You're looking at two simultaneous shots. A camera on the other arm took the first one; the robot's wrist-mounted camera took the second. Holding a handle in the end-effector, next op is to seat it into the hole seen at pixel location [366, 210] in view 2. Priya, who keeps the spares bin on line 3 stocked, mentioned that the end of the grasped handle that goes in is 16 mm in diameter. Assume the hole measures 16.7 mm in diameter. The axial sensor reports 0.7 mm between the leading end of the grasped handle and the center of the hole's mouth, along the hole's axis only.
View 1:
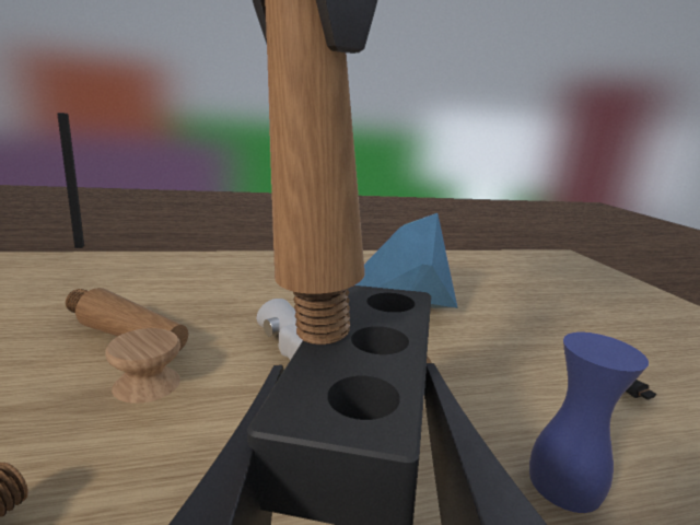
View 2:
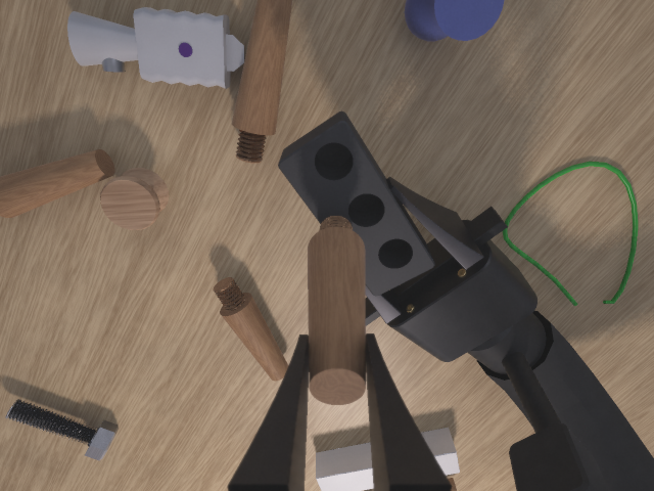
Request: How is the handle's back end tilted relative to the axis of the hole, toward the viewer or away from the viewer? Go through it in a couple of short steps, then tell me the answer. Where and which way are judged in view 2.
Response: If it were straight, the handle would be seen about 27° from end-on
It's seen about 31° from end-on
Its back end leans 31 - 27 = 4° away from the viewer, so its leading end points toward the viewer
Final answer: away
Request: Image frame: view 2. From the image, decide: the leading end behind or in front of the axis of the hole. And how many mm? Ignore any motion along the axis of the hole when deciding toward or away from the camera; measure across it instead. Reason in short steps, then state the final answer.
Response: View 2: leading end at (335, 229), hole at (366, 210)
View 1: leading end at (323, 331), hole at (379, 339)
Let g be the gap along the axis, d the offset away from view 2's camera, and s the offset to the right in view 2
s ≈ -14.8 mm
In view 2 it looks 6.1 mm out along the axis: 0.42 g + 0.9 d + 0.08 s = 6.1
In view 1 it looks 1.4 mm out along the axis: 0.88 g - 0.4 d - 0.26 s = 1.4
Solving: g = 0.7 mm, d = 7.7 mm
Final answer: behind, 7.7 mm
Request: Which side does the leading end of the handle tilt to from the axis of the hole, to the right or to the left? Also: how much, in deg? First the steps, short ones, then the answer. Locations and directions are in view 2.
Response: Leading end at (335, 229)
50 mm back along its center line: (336, 300)
If it were straight, that would be at (336, 292)
The difference has a component of 1.3 px to the left
At about 2.74 px/mm, that's 1.3 / 2.74 = 0.5 mm
Its back end leans asin(0.5 / 50) = 1° that way, so its leading end points to the right
Final answer: right, 1°
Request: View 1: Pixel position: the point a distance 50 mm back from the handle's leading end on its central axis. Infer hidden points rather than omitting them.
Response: (313, 157)
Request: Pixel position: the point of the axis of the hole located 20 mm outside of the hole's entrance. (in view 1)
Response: (383, 274)
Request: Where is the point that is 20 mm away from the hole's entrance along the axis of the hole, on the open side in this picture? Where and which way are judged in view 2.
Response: (369, 230)
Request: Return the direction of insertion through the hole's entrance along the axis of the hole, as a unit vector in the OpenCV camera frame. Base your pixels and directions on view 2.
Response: [0.01, -0.49, 0.87]
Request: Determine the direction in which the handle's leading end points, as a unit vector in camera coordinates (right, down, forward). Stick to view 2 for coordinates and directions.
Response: [0.01, -0.55, 0.83]
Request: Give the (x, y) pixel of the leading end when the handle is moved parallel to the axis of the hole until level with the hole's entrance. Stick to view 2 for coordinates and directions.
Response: (335, 228)
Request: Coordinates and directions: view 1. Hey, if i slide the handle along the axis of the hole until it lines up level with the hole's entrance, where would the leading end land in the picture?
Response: (323, 333)
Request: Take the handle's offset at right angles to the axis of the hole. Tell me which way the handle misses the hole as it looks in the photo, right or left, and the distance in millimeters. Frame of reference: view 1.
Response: Left, 16.5 millimeters
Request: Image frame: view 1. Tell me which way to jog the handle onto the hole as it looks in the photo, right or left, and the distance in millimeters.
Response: Right, 16.5 millimeters
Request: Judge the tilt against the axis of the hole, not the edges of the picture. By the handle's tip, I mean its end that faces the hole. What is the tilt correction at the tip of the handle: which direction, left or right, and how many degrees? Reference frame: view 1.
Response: Left, 3°
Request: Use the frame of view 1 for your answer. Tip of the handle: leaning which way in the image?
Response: Right
